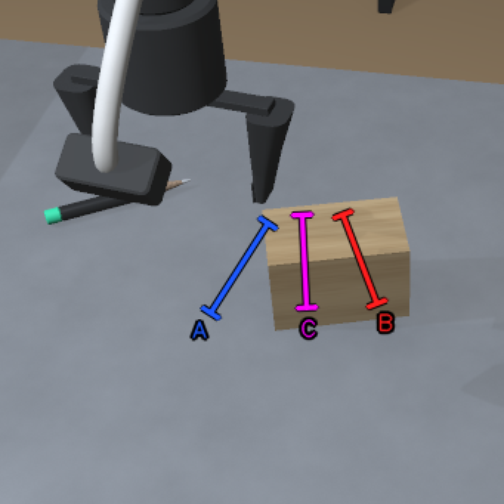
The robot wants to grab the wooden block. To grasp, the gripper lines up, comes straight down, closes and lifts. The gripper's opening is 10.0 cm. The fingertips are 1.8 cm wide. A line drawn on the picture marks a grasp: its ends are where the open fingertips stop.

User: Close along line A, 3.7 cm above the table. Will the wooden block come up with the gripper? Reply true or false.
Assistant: false
